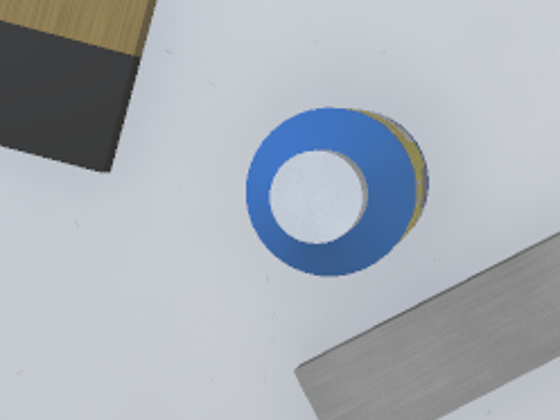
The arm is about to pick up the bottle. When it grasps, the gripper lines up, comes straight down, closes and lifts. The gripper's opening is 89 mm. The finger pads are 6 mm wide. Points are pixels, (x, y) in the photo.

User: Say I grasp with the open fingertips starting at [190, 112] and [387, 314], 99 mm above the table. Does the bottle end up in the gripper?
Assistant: No.
